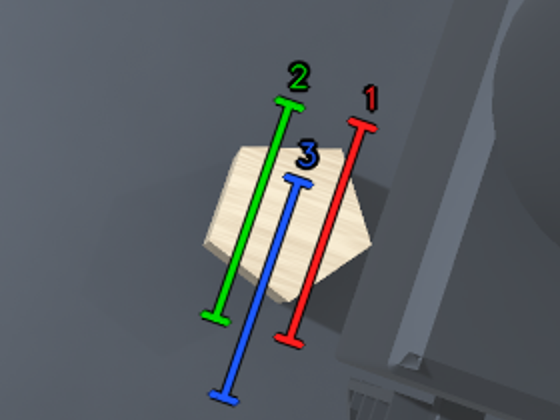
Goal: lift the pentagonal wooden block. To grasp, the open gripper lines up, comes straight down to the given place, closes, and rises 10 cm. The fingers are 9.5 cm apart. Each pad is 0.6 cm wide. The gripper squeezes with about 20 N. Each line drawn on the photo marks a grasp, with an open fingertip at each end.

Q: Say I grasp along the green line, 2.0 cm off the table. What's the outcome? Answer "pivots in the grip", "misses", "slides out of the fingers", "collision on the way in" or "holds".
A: holds
